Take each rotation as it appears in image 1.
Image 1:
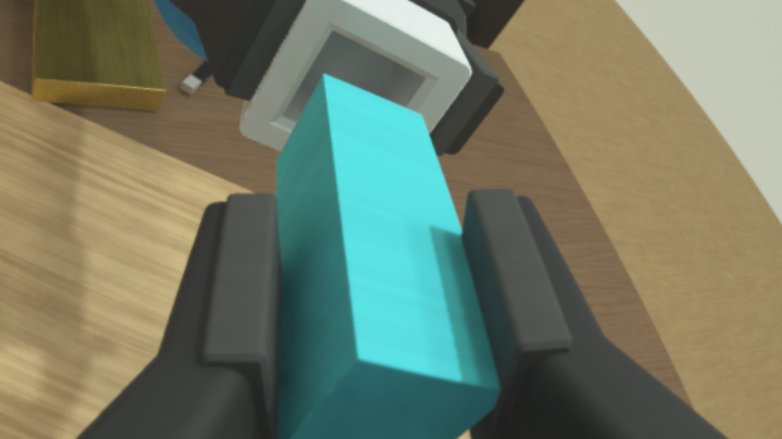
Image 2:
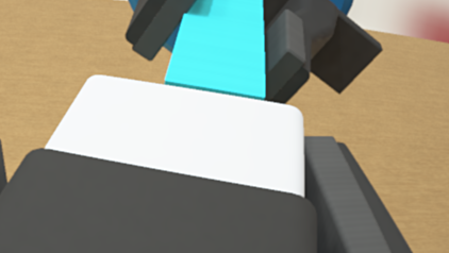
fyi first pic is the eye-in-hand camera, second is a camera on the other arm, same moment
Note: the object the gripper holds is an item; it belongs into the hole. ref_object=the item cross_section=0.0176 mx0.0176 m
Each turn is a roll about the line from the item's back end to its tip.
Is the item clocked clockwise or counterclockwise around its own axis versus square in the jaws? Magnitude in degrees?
Clockwise, 27°

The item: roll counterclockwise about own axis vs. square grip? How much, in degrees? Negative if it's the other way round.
-27

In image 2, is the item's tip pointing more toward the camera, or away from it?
Toward
